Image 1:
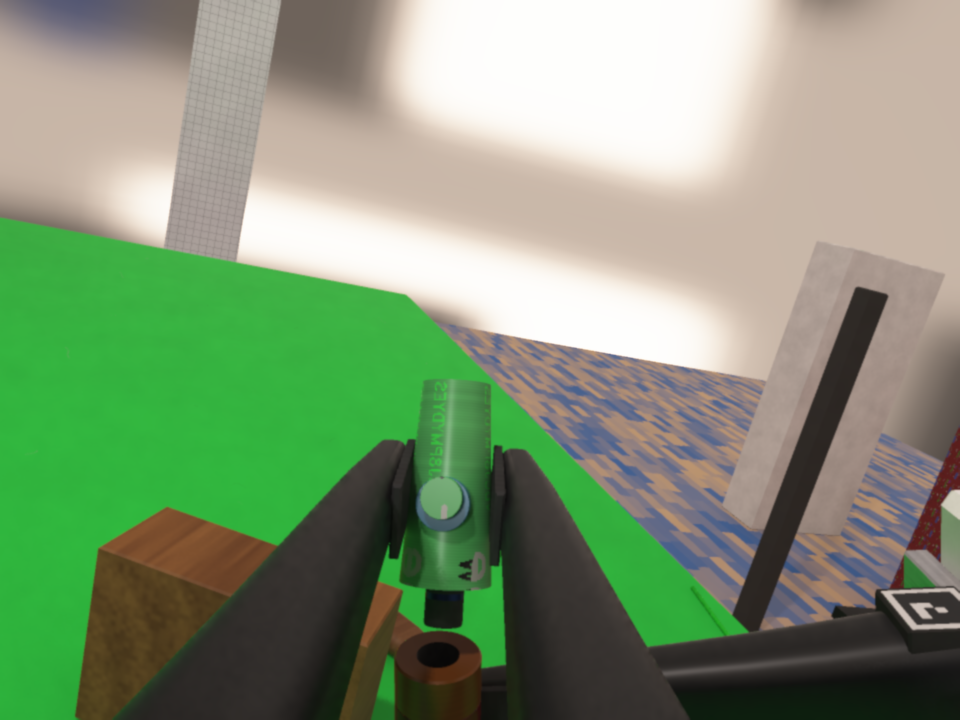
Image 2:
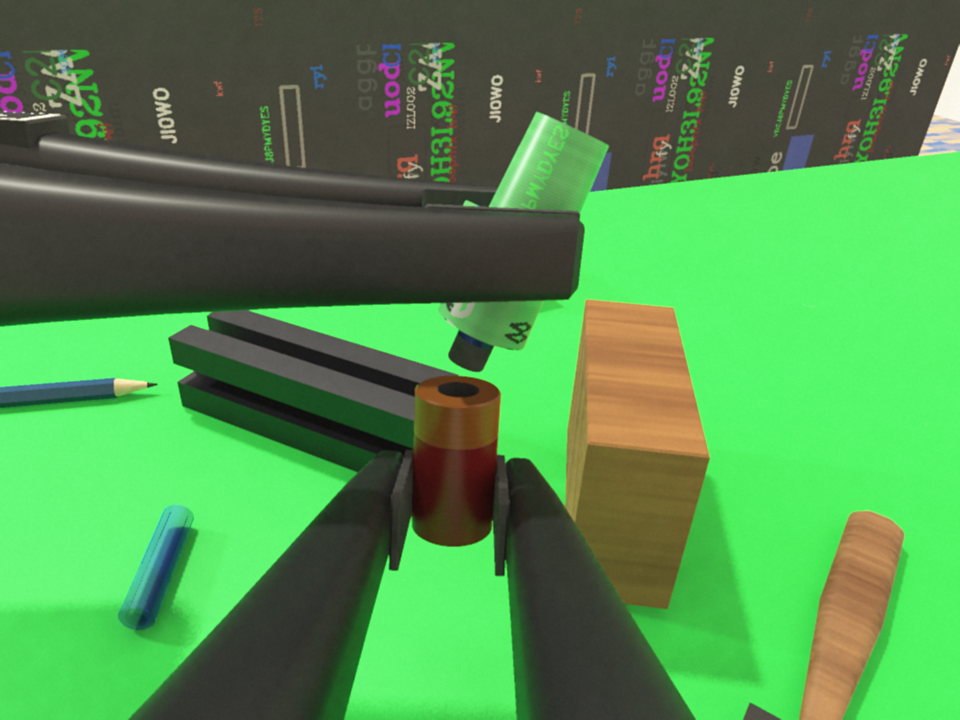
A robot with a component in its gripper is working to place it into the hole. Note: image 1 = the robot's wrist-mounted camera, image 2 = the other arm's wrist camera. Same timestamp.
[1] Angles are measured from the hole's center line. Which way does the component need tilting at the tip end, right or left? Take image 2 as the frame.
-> Right

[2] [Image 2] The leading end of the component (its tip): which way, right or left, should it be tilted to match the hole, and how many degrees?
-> Right, 20.7°

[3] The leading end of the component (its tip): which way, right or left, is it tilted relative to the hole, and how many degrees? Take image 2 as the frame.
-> Left, 20.7°

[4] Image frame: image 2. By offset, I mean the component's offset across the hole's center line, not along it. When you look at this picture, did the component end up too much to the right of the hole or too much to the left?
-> right

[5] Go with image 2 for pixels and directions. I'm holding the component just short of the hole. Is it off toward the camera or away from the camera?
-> It's off toward the camera.

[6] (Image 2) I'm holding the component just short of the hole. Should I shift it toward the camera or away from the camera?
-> I should shift it away from the camera.
